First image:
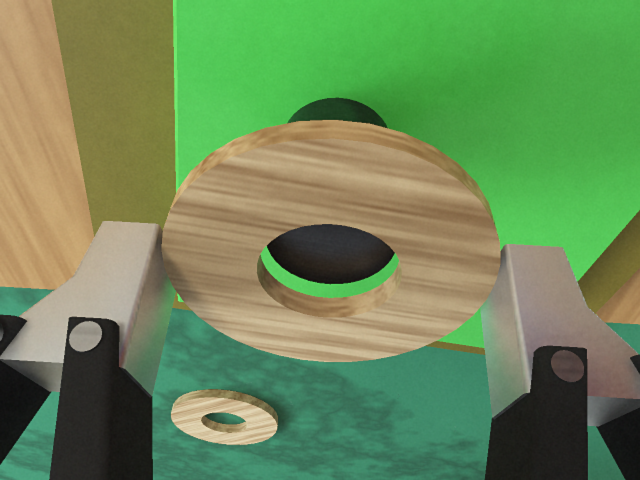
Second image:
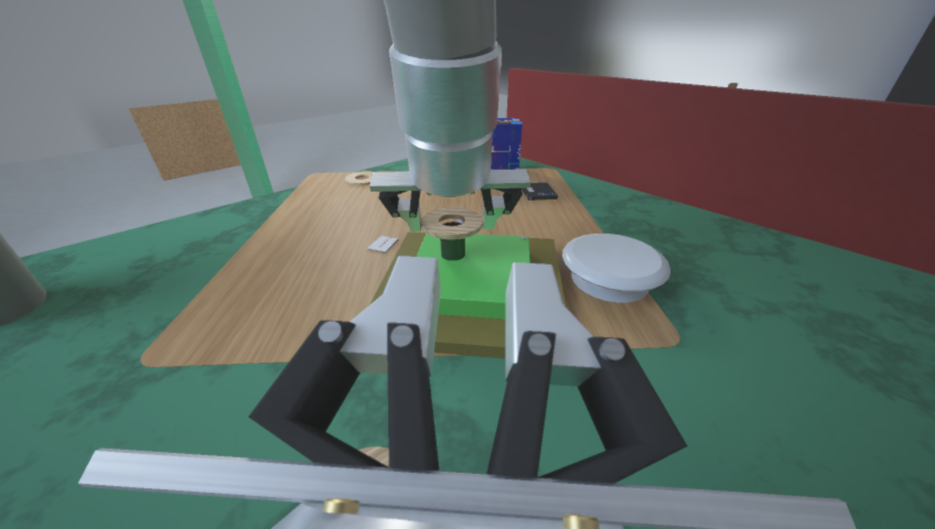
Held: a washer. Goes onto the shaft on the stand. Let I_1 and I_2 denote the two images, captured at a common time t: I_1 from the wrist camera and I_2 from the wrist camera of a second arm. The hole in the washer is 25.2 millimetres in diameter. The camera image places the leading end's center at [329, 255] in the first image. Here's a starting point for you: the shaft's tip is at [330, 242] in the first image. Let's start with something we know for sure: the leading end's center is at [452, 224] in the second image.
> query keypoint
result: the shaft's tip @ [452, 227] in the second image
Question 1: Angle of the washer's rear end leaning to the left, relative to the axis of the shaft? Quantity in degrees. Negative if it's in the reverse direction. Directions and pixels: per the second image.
0
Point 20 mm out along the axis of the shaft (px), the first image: [326, 334]
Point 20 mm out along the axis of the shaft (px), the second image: [451, 208]
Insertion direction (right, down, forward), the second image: [0.01, 0.83, 0.55]
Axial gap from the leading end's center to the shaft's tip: 3 mm
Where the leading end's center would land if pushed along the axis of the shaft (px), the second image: [452, 227]
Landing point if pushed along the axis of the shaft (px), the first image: [330, 242]
